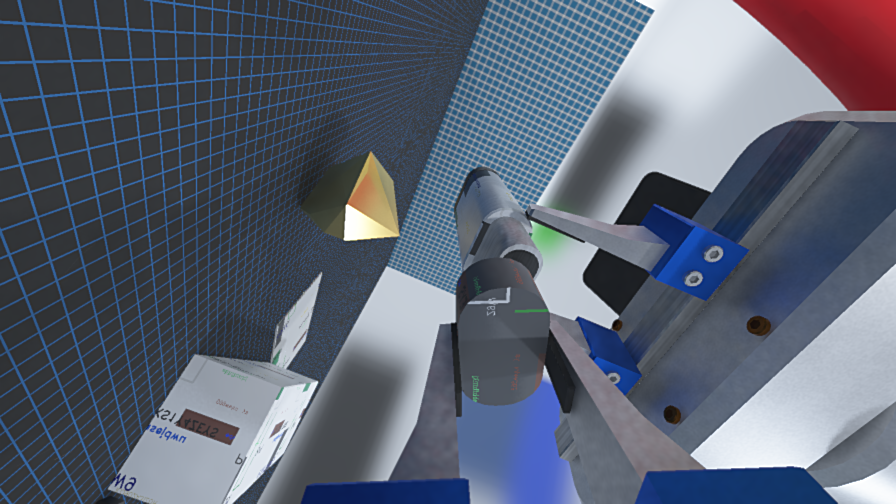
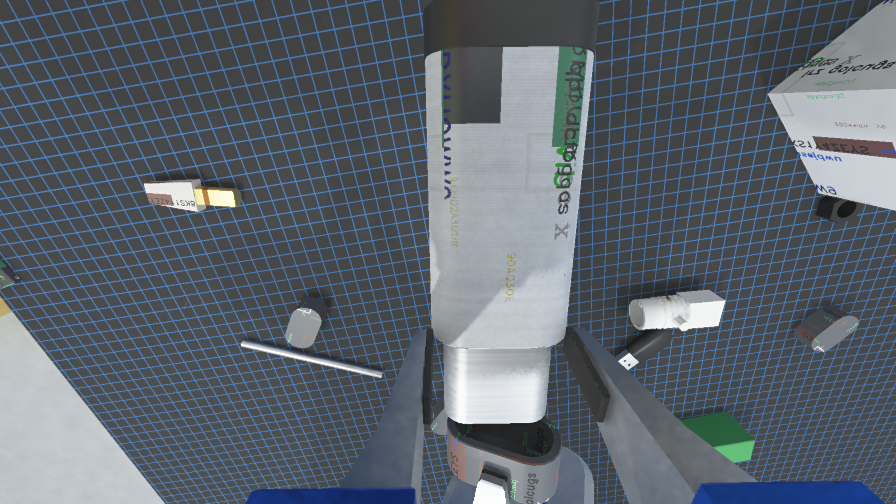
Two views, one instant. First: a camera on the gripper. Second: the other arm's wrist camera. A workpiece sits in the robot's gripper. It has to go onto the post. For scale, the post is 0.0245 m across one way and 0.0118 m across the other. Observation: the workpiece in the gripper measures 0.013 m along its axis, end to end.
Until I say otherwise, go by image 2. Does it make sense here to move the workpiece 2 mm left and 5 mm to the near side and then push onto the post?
Not yet. Turn the workpiece 23 deg clockwise, as seen from its tail end. Then make that move, and guide it straight on.
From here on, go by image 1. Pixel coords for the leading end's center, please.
x=493, y=314
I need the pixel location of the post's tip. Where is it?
x=508, y=285
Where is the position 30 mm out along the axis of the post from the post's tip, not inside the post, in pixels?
x=538, y=369
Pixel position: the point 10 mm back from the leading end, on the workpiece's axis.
x=500, y=343
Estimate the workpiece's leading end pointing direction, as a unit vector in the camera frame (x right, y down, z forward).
[-0.02, -0.43, 0.90]
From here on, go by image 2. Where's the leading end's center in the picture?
x=502, y=426
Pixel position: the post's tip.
x=494, y=404
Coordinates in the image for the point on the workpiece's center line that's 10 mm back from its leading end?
x=501, y=456
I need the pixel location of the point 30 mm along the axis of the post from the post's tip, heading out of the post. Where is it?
x=490, y=496
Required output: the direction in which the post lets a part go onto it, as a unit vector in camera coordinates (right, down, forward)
[-0.01, -0.96, -0.28]
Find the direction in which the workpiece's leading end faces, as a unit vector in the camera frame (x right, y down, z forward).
[-0.01, -0.96, -0.28]
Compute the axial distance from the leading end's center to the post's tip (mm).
11 mm
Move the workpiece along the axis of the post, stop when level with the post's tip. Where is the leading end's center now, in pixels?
x=504, y=391
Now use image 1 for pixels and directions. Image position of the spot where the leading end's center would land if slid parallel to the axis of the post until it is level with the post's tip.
x=487, y=289
